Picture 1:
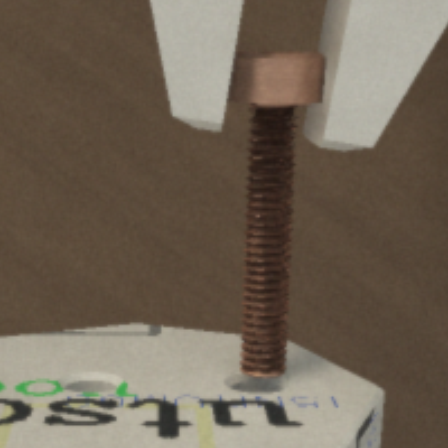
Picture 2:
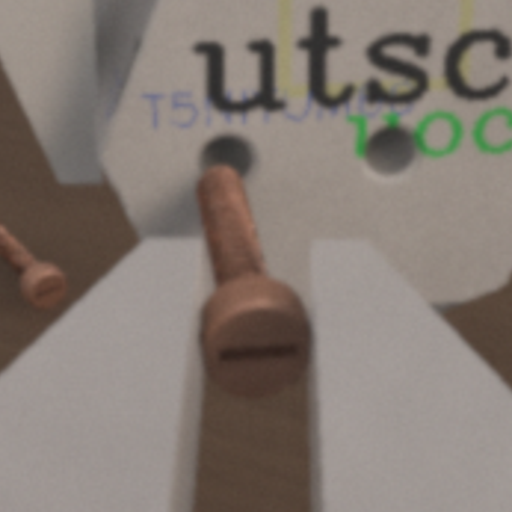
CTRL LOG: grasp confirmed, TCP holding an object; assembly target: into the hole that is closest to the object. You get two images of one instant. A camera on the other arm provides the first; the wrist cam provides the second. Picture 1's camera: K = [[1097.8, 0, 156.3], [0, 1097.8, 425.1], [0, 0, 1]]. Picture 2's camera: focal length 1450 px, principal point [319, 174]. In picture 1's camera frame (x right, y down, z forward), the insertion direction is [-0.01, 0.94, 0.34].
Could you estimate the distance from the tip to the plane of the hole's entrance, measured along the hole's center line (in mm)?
0.5
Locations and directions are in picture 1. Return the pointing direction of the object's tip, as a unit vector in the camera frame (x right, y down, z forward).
[-0.01, 0.94, 0.33]
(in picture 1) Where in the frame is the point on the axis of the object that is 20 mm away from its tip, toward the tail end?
[270, 177]
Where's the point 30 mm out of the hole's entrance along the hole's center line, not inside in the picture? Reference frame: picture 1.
[269, 77]
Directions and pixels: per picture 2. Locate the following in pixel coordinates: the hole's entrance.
[226, 163]
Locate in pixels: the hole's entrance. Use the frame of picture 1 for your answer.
[257, 382]
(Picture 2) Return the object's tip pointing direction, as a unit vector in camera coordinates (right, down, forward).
[-0.16, -0.42, 0.89]
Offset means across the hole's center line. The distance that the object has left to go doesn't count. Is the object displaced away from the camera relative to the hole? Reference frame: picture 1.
Yes
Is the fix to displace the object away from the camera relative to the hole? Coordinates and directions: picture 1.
No
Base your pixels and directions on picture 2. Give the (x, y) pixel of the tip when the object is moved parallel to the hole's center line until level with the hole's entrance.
[219, 185]
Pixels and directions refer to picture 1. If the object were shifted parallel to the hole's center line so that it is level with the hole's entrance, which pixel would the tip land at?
[262, 375]
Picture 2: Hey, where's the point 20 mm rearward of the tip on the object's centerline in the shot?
[242, 283]
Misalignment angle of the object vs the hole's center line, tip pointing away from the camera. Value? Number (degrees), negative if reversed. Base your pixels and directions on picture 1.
-1
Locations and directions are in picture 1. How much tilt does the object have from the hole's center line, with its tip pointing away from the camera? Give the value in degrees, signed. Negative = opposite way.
-1
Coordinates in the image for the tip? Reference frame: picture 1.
[262, 371]
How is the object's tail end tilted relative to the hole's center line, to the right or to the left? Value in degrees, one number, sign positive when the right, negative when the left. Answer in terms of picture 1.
0
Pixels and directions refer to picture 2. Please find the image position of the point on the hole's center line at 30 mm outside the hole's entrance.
[265, 310]
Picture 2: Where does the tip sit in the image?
[219, 187]
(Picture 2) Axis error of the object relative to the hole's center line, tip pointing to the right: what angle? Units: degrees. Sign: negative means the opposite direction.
0
